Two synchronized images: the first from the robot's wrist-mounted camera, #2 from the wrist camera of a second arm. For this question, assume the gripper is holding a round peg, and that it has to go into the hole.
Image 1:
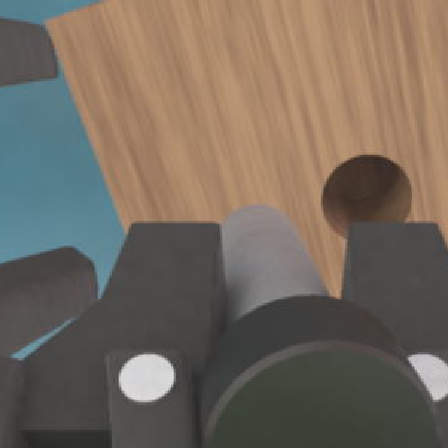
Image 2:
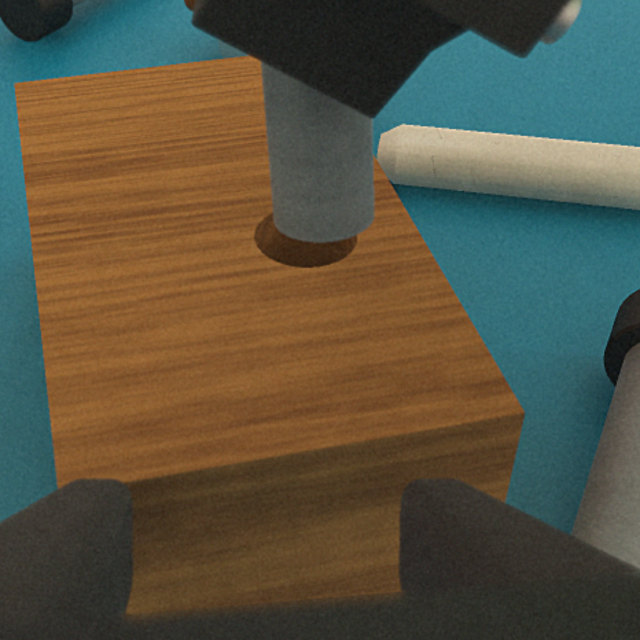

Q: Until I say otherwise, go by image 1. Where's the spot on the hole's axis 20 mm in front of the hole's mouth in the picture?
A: x=382, y=243
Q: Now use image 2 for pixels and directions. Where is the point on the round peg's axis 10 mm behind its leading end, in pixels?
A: x=319, y=138
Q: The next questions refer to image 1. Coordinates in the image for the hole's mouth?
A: x=367, y=200
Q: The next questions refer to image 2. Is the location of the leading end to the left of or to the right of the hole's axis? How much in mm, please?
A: Right, 2 mm
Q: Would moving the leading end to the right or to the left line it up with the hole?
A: Left
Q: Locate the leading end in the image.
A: x=323, y=216
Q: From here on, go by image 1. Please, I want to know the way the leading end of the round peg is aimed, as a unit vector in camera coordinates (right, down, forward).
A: [-0.11, -0.40, 0.91]
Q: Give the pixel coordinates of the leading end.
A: x=257, y=245
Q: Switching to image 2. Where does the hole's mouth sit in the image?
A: x=305, y=235
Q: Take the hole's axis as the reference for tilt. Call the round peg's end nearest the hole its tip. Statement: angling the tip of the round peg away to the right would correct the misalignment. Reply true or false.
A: false
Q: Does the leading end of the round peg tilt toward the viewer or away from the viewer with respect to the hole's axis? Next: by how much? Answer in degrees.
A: Toward, 6°
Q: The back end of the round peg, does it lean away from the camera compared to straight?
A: Yes
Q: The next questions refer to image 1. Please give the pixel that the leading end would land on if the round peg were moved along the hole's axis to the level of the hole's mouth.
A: x=258, y=212
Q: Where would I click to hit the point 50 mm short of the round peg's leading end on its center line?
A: x=308, y=406
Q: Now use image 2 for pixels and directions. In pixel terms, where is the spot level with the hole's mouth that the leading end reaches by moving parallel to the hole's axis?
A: x=319, y=316
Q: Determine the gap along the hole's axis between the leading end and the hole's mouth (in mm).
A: 15 mm
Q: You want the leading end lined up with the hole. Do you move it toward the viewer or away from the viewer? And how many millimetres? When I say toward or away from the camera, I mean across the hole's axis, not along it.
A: Away, 17 mm
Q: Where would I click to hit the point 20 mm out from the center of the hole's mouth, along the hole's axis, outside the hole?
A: x=309, y=108
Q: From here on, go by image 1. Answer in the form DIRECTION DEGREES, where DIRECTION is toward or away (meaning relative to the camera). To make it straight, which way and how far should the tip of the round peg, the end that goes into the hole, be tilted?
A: toward 3
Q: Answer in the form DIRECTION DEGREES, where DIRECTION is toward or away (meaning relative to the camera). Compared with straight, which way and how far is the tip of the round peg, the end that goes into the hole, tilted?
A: away 3
